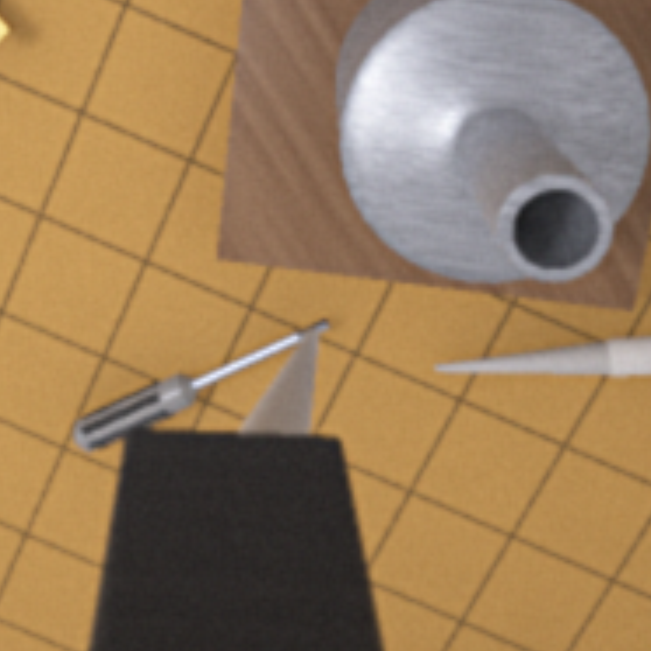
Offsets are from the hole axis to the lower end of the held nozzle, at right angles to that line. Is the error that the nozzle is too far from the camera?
Yes

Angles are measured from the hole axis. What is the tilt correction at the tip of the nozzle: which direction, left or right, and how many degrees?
Left, 4°

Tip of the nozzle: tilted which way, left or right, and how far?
4° to the right

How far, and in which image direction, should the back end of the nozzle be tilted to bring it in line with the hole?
4° to the right

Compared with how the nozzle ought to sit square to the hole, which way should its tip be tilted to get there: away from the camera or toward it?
Toward it

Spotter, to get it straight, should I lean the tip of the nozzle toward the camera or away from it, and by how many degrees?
Toward the camera, 8°

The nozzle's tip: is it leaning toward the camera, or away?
away

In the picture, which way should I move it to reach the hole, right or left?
right
